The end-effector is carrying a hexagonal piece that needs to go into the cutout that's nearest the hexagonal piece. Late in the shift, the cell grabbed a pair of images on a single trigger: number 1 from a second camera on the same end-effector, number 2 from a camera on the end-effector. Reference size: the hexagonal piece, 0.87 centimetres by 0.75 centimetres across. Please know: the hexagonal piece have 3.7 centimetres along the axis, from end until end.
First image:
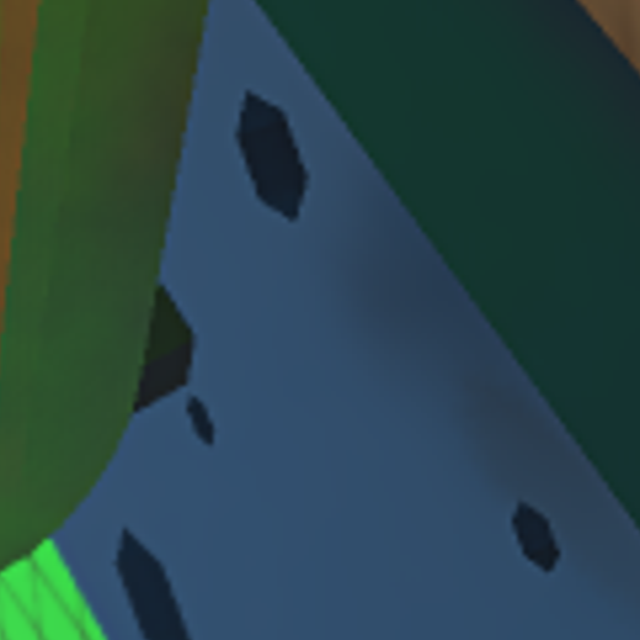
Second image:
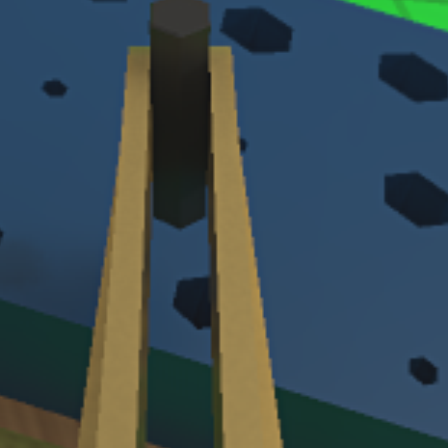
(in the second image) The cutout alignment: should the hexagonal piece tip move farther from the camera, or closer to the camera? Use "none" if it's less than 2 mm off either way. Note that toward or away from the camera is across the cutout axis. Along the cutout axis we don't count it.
closer
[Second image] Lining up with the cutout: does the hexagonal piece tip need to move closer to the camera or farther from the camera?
closer
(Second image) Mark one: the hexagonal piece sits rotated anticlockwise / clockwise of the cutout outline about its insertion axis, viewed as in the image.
anticlockwise
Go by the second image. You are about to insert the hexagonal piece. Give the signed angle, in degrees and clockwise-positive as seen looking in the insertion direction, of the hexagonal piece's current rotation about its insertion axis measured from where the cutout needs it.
-11°
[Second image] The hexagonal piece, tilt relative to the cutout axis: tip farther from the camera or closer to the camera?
farther
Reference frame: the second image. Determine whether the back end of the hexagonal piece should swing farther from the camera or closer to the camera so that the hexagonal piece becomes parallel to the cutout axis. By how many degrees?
8° farther
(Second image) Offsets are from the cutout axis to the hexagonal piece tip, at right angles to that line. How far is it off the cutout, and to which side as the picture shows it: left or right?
7.5 mm to the left
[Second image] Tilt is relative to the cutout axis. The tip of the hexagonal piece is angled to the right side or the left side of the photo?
It is angled to the right side.
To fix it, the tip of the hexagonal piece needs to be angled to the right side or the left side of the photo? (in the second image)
It needs to be angled to the left side.
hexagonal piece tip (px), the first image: (157, 328)
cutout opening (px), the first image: (270, 156)
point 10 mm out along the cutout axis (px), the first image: (142, 202)
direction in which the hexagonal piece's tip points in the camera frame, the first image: [0.80, -0.43, 0.41]
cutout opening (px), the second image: (203, 302)
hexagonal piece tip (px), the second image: (179, 206)
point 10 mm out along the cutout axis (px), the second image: (220, 254)
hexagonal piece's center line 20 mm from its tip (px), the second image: (179, 107)
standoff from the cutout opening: 12.0 mm
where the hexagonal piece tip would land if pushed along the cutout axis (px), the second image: (161, 264)
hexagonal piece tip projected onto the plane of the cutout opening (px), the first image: (311, 271)
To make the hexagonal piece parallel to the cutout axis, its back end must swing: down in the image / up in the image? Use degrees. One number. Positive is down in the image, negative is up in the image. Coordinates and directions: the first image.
-6
